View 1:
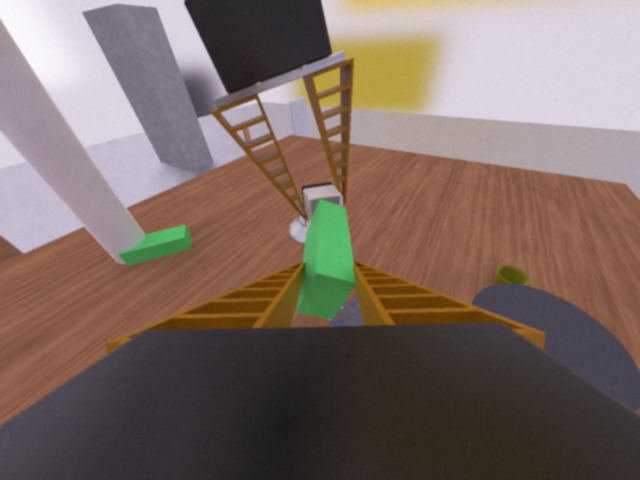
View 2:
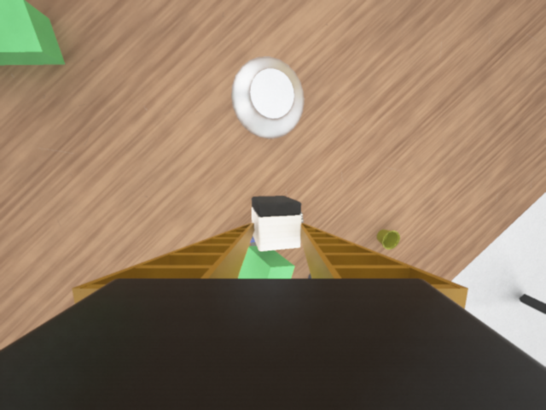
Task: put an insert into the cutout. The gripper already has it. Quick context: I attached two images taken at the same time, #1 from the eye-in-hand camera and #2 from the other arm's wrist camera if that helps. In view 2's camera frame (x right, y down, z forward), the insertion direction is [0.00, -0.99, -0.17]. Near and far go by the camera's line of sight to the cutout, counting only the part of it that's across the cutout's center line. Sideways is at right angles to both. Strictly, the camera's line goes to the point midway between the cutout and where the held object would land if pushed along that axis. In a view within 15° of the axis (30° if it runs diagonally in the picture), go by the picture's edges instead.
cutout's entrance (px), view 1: (326, 218)
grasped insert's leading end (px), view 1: (325, 220)
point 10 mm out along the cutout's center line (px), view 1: (329, 222)
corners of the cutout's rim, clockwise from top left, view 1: (310, 201), (340, 196), (340, 233), (314, 238)
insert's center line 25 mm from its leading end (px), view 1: (325, 235)
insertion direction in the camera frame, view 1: [-0.28, -0.56, 0.78]
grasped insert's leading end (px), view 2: (269, 255)
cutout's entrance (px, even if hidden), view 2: (273, 239)
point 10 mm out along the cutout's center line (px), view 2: (273, 249)
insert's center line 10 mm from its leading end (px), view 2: (266, 265)
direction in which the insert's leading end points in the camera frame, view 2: [0.28, -0.95, -0.11]
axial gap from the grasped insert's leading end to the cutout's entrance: 13 mm
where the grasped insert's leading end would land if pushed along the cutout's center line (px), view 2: (269, 241)
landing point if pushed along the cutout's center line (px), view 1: (321, 214)
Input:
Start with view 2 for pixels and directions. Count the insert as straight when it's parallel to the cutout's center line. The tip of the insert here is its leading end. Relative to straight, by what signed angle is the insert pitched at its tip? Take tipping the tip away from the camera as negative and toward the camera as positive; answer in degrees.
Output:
-2°
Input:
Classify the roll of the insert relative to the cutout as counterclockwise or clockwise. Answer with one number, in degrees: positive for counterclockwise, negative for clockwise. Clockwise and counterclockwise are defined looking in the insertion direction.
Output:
-22
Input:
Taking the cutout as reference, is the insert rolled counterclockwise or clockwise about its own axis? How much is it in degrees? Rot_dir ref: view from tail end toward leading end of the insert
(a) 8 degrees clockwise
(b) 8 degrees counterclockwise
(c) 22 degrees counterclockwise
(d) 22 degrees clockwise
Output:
d
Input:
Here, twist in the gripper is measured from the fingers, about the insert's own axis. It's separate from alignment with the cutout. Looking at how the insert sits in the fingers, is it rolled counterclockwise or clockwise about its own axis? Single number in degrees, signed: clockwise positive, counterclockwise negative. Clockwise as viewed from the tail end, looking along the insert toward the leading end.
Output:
22
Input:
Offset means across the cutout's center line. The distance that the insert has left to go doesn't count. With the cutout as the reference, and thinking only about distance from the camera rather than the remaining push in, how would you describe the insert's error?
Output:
Closer to the camera than the target
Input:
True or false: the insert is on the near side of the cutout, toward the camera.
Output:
True
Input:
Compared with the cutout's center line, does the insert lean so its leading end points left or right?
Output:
right
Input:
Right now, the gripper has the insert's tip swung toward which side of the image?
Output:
Right
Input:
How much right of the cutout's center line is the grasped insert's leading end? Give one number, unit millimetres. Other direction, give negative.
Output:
-4
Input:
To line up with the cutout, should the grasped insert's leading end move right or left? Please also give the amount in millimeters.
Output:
4 mm right
